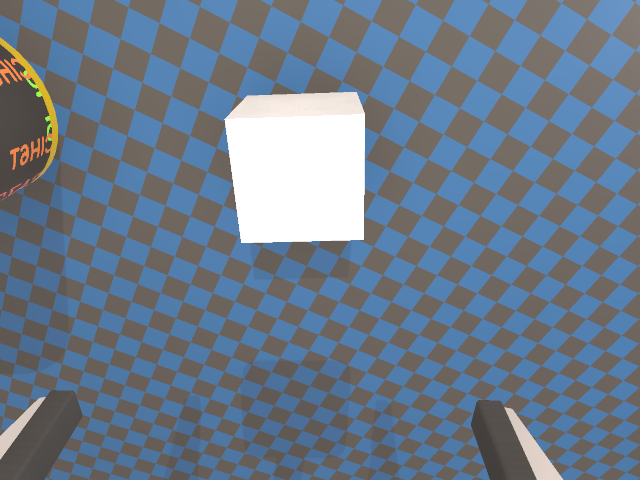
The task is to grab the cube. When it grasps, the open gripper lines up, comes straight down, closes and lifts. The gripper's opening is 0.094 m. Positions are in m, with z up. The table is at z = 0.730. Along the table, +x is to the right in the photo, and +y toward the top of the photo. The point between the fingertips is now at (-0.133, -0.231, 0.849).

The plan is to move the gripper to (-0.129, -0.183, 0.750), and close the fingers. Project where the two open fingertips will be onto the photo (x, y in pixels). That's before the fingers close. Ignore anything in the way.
(186, 112) and (427, 117)

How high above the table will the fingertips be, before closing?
0.020 m

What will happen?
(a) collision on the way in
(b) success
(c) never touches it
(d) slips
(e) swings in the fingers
b

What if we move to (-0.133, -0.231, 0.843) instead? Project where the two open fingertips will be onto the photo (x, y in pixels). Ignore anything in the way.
(95, 381) and (466, 390)

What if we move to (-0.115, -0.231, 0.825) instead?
(184, 336) and (510, 343)

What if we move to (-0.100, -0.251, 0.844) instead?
(230, 441) and (578, 449)
